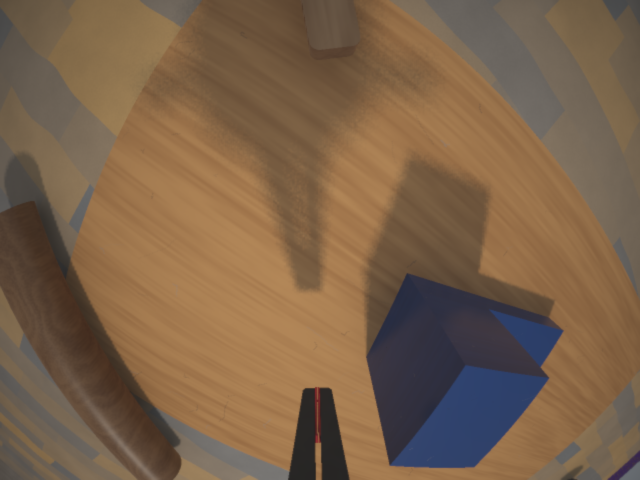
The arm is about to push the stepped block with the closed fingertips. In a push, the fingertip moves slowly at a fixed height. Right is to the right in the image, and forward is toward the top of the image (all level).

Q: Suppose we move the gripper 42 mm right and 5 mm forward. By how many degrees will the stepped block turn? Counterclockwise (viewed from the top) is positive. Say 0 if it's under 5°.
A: 0

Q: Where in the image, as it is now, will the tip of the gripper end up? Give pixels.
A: (413, 378)

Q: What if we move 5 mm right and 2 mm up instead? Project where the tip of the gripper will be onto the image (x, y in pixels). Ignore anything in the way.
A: (328, 393)

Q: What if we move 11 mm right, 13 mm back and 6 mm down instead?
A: (340, 400)

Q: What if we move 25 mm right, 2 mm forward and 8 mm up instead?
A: (377, 398)
